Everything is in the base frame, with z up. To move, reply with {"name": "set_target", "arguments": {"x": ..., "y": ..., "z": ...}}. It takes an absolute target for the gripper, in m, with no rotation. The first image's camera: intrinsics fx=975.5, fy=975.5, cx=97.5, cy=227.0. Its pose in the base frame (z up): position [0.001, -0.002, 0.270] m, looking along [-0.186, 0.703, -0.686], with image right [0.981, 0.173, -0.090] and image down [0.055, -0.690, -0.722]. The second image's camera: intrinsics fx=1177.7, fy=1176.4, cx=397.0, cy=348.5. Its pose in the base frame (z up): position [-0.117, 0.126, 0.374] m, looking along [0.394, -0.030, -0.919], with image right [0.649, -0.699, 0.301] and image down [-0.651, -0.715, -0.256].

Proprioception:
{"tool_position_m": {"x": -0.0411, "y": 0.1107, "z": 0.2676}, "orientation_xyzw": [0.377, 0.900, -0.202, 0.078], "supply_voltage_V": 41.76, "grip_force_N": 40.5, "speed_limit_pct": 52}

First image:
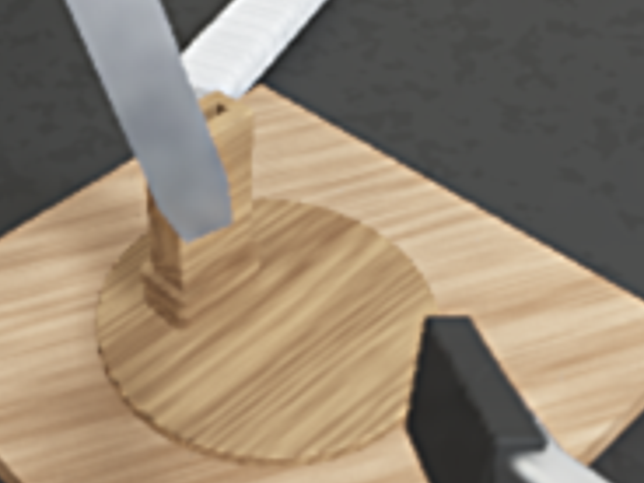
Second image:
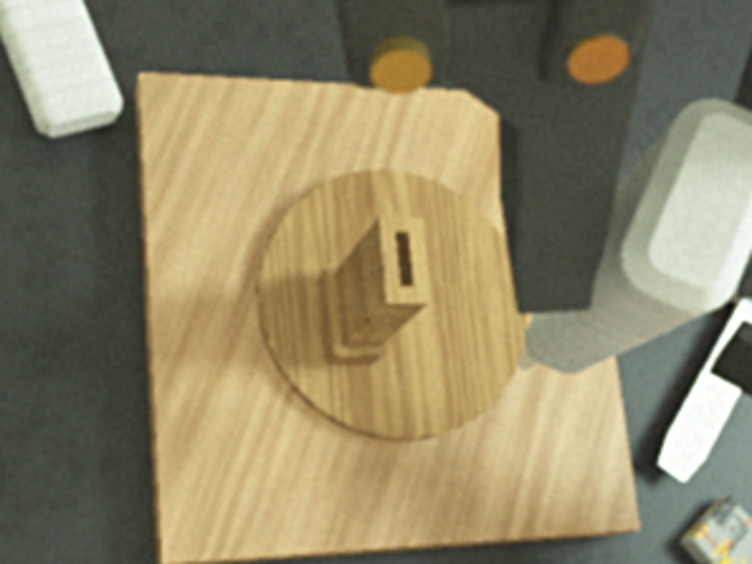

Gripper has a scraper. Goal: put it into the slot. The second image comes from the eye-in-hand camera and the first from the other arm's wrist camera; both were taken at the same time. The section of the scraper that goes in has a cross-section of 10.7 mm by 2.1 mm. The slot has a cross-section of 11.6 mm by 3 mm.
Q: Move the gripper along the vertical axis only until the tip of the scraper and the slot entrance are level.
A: {"name": "set_target", "arguments": {"x": -0.0411, "y": 0.1107, "z": 0.2656}}
